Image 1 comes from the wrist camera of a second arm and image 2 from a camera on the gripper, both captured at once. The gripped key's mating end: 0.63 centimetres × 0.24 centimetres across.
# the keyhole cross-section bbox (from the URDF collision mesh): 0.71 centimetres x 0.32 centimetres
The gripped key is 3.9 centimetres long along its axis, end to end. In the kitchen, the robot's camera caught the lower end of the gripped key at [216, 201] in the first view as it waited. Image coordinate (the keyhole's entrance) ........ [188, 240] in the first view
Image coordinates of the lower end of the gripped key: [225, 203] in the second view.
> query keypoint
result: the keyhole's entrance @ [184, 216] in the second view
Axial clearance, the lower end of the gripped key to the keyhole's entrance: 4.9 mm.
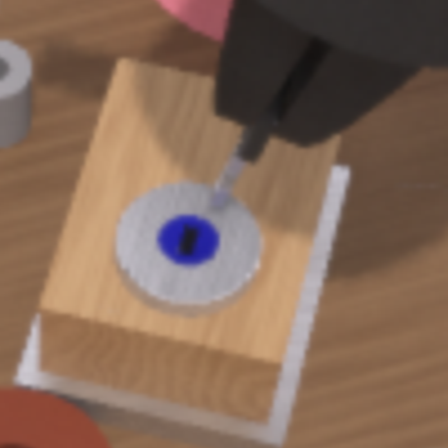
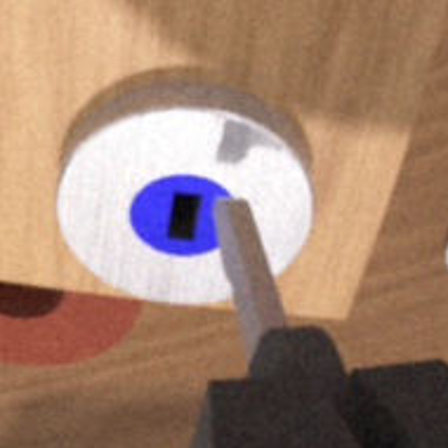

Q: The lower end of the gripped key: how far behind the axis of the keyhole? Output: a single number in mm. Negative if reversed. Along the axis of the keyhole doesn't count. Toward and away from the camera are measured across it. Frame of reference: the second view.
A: -6
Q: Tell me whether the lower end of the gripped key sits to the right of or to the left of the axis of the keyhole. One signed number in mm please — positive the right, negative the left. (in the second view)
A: 4
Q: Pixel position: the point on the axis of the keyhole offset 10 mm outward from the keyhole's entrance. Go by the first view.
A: [193, 208]
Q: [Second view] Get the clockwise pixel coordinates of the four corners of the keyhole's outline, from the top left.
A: [173, 190], [203, 193], [194, 241], [165, 238]
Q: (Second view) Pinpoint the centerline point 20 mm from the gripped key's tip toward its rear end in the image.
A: [269, 358]
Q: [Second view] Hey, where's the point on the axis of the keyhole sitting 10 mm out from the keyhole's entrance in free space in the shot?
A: [179, 282]
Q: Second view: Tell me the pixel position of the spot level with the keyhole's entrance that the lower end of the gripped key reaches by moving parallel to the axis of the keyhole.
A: [225, 173]
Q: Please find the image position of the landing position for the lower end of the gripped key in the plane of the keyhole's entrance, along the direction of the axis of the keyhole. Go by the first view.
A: [213, 217]
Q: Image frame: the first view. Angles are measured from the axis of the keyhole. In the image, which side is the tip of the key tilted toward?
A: Left
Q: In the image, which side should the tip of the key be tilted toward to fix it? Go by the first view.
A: Right
